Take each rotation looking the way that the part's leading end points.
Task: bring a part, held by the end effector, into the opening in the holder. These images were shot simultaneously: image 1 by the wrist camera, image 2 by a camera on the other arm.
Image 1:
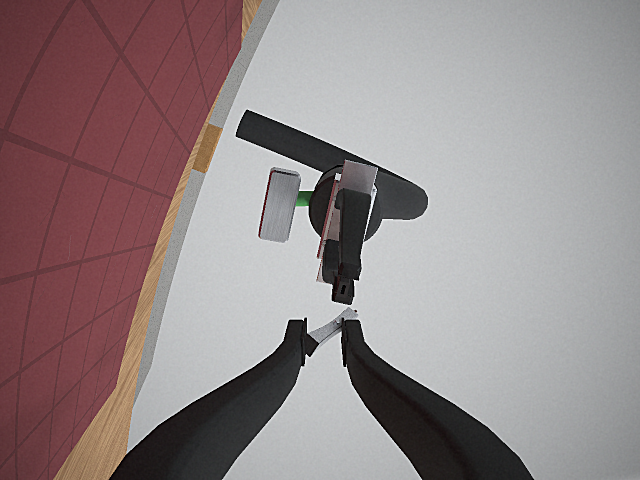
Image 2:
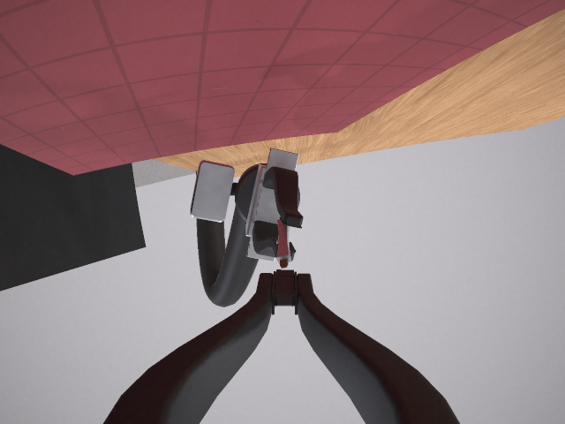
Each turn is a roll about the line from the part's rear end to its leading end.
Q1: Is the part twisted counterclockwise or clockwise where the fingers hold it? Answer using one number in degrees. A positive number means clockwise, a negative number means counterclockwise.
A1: +31.2
